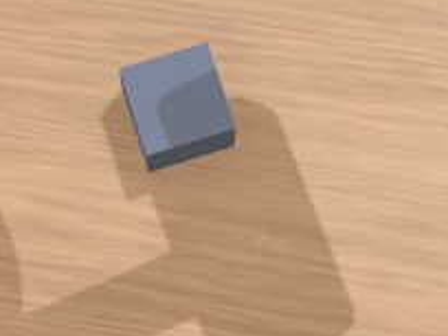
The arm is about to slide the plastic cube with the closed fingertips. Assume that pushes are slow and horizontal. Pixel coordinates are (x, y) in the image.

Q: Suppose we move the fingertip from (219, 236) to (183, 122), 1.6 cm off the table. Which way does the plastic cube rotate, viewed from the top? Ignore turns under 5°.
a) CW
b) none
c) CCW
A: b
